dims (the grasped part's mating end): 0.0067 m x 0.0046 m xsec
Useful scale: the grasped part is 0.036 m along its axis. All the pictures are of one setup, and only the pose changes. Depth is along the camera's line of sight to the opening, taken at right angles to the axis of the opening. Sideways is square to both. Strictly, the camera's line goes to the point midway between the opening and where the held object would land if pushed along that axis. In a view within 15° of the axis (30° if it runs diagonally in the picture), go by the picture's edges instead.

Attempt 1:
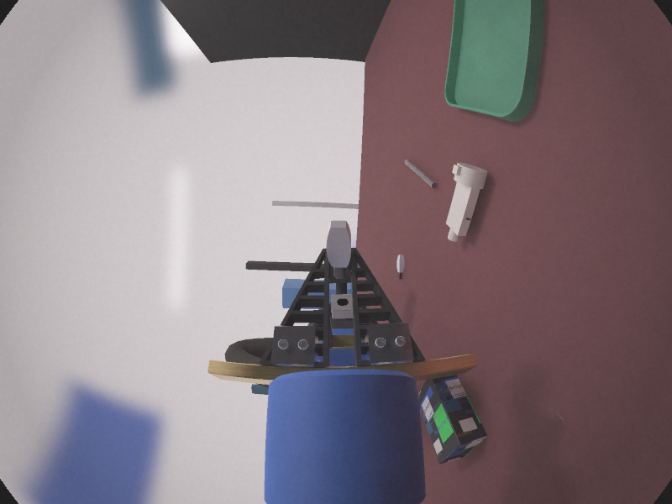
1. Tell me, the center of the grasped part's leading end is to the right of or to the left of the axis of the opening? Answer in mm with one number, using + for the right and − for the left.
-1.2

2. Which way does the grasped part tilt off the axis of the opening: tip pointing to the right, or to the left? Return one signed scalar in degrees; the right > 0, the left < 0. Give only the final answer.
0

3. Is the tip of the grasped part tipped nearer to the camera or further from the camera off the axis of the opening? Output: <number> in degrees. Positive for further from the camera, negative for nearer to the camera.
-2

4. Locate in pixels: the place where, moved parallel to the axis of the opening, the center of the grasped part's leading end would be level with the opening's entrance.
(340, 303)

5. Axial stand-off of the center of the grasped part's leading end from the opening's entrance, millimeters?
28.7 mm

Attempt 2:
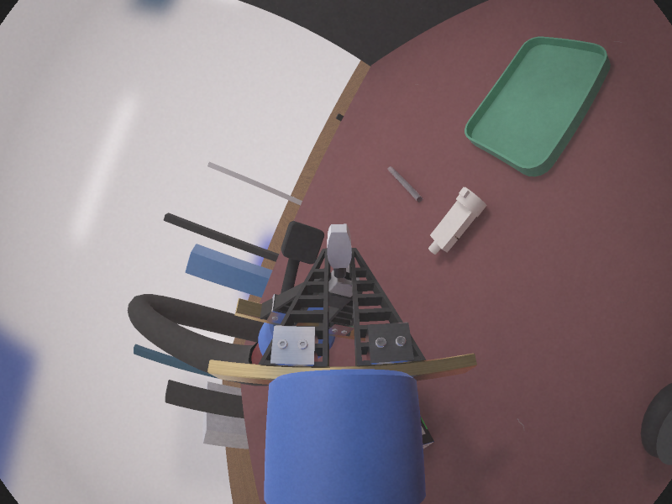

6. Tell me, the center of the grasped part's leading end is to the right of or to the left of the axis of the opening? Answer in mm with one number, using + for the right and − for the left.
-4.0

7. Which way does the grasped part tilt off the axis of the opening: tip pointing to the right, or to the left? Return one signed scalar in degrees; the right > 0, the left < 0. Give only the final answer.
+22

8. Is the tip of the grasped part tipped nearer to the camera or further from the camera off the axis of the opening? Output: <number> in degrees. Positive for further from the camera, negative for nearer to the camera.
+18

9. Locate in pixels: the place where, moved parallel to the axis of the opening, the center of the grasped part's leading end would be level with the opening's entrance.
(338, 276)

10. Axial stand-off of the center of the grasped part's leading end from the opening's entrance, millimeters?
1.5 mm

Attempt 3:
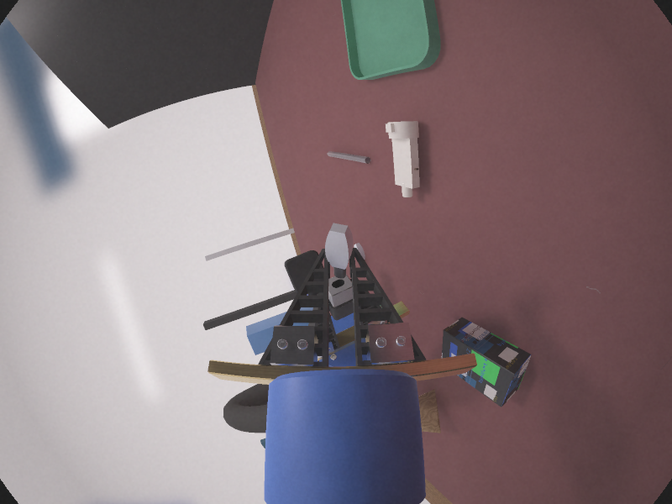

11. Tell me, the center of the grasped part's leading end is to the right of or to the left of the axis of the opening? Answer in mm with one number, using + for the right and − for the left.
+1.9

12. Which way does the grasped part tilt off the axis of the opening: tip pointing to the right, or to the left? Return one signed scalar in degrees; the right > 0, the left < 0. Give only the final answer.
-4

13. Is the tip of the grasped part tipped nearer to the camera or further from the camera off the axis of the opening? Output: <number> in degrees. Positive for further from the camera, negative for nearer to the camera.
+7

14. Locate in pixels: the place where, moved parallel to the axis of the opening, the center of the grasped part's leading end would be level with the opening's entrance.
(341, 282)

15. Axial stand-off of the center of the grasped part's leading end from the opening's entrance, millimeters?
6.1 mm

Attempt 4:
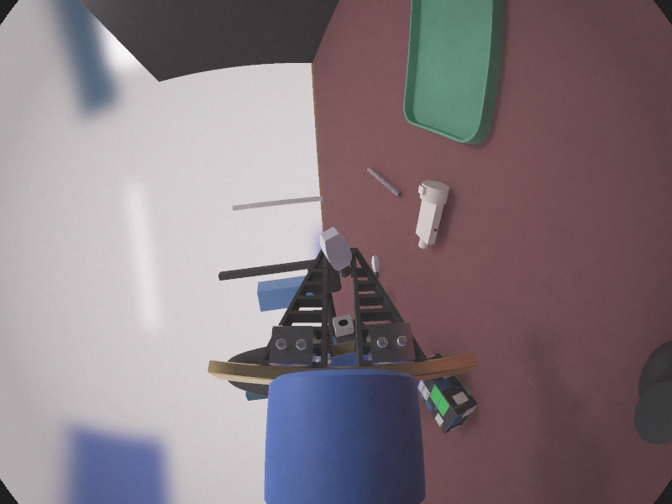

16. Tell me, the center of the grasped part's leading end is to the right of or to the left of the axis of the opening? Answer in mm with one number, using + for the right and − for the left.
+1.9

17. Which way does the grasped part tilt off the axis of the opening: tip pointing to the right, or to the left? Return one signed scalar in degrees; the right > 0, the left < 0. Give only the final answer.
+12

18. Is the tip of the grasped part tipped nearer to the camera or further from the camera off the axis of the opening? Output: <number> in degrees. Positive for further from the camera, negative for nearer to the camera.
+6

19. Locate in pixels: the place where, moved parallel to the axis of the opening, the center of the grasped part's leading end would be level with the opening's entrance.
(345, 321)

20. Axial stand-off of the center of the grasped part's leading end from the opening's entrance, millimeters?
65.3 mm

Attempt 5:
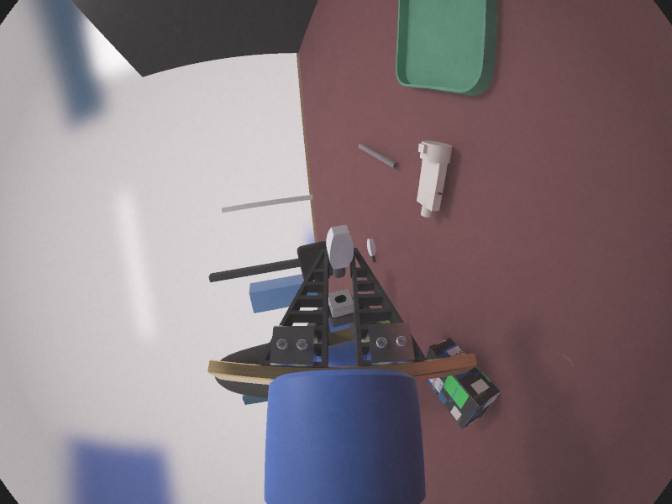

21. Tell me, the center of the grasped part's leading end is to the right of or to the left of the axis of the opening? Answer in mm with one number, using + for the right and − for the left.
-0.4

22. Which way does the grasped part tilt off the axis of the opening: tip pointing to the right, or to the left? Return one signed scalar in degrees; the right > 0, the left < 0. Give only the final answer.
-2

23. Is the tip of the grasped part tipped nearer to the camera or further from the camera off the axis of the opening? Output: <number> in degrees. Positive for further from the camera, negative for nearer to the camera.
+2

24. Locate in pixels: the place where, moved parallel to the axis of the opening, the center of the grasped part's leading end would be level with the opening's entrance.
(339, 296)

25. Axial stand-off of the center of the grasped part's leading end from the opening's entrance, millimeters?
24.1 mm
